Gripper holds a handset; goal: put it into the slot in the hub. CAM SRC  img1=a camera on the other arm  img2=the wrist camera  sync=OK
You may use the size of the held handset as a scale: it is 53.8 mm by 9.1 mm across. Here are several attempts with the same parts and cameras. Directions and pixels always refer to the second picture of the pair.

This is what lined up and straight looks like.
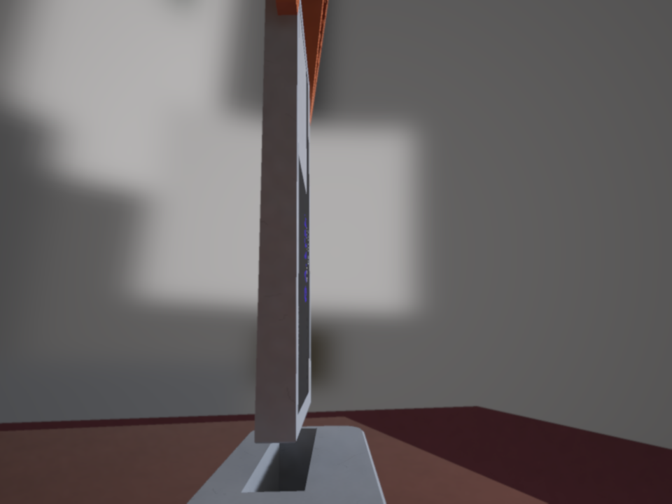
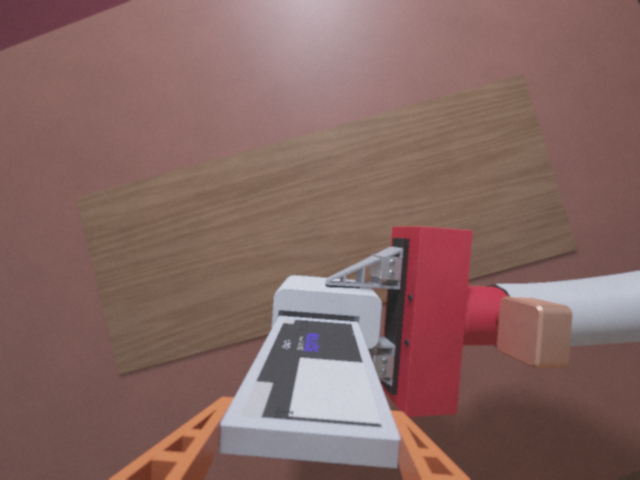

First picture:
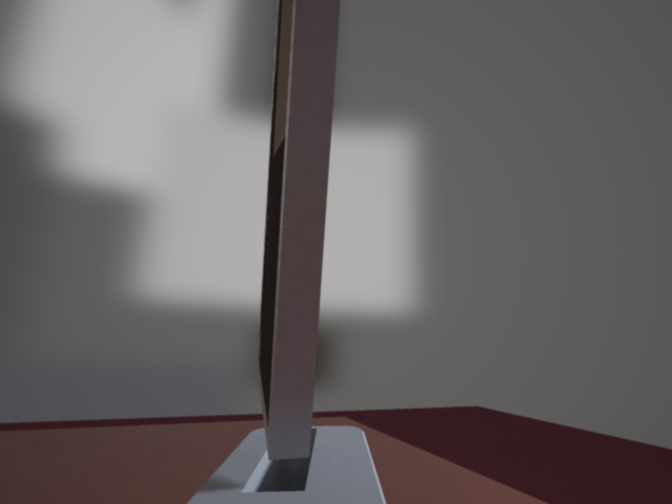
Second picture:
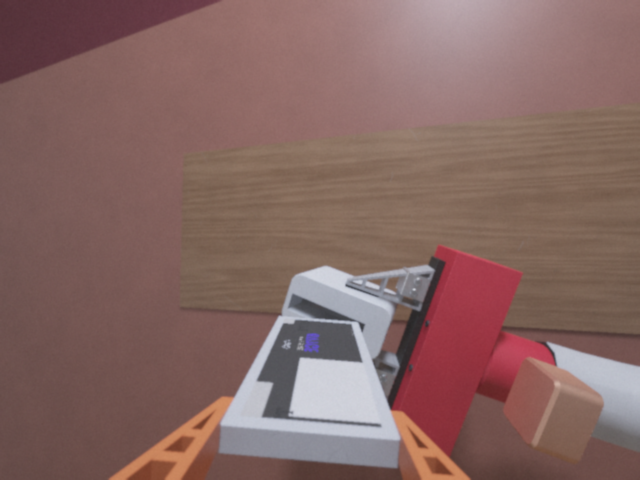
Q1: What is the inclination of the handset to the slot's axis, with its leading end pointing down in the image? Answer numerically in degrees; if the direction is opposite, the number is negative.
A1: -1
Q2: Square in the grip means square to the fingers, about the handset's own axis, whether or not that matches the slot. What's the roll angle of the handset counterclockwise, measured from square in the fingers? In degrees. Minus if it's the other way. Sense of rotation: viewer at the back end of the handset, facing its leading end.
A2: 0
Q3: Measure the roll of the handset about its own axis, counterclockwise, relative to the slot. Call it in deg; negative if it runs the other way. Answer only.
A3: +14
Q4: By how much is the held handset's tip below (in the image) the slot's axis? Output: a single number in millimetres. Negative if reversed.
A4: +3
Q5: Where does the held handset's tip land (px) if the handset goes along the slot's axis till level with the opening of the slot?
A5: (323, 320)

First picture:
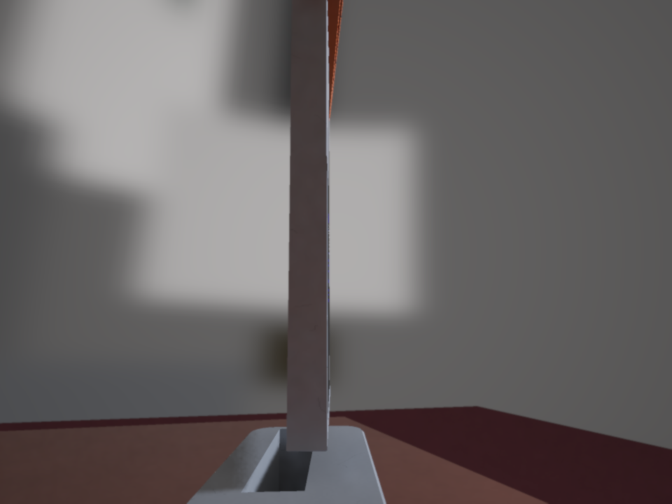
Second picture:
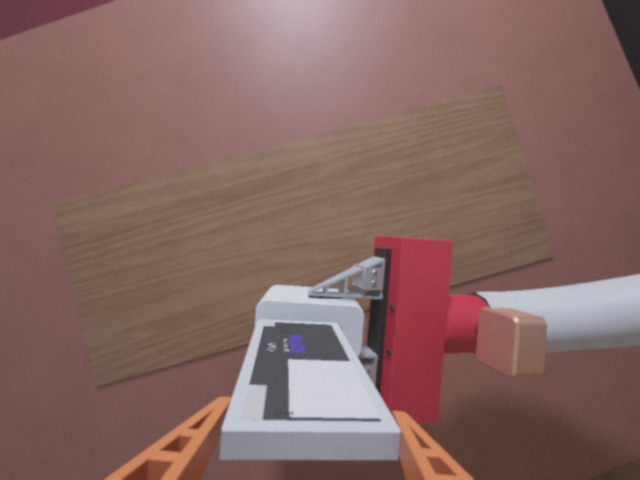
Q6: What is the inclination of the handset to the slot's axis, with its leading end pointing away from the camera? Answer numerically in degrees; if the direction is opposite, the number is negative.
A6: +1
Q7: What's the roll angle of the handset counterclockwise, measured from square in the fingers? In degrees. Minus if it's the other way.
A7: 0
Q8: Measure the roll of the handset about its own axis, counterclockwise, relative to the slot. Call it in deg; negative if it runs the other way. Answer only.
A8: 0
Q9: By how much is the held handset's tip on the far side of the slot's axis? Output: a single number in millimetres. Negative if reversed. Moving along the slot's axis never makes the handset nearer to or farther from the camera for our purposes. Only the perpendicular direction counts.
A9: -7
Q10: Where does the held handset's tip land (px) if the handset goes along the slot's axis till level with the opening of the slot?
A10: (298, 324)

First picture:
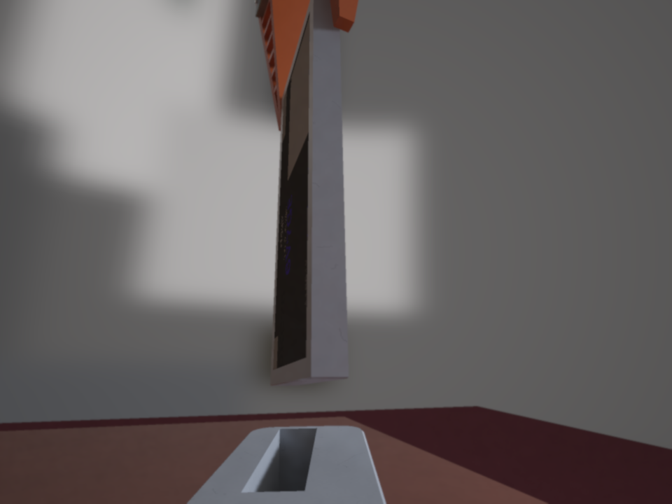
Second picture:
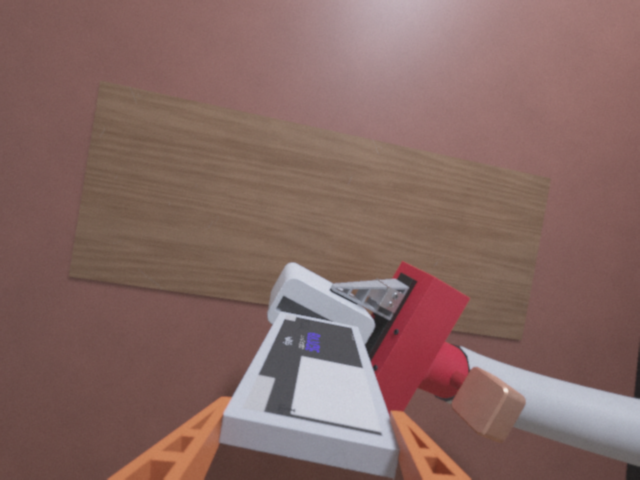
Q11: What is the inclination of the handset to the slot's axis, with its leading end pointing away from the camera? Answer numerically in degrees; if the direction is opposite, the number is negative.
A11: +6
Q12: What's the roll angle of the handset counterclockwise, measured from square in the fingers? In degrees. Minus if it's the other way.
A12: -7
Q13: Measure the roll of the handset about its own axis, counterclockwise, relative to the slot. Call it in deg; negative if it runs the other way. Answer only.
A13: +19
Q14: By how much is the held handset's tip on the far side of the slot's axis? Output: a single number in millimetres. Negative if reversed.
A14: -3
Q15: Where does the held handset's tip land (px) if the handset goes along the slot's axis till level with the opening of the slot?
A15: (315, 316)

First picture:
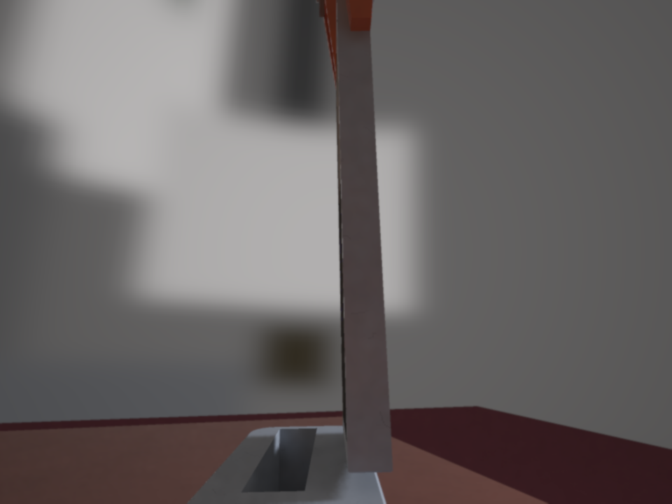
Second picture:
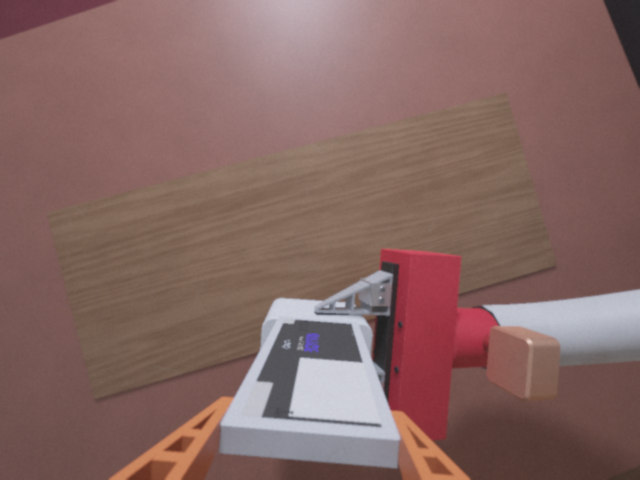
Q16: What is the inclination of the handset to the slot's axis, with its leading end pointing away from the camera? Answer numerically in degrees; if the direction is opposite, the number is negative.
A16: 0
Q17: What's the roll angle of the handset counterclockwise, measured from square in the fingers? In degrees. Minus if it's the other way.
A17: 0
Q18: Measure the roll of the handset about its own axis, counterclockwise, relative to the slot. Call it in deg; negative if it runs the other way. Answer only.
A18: 0
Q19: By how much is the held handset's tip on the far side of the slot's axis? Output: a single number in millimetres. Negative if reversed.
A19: -19
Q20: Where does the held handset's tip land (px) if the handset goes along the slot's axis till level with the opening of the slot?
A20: (317, 324)

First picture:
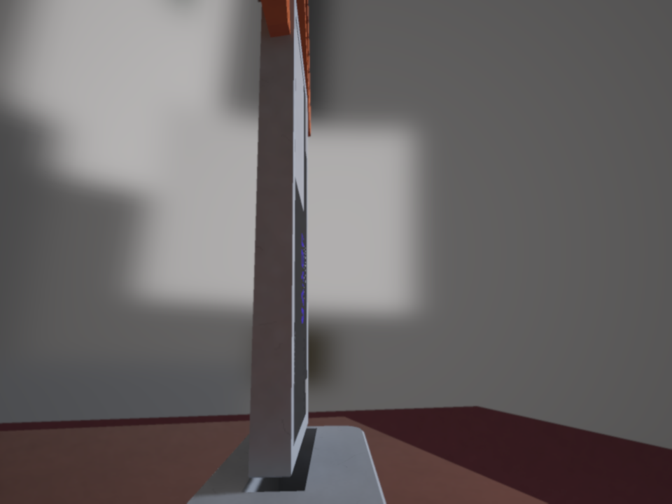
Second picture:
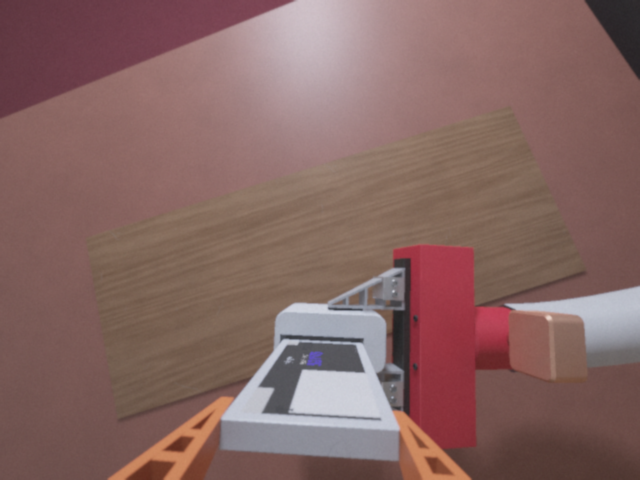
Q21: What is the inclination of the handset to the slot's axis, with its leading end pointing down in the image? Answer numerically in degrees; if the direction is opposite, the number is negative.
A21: 0
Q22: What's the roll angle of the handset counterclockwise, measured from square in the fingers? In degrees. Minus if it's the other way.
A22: +2
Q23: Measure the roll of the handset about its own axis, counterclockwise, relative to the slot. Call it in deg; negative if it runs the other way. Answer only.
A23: 0
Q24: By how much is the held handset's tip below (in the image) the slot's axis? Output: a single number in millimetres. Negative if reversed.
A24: +1
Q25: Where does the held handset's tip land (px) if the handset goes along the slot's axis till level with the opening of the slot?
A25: (322, 347)
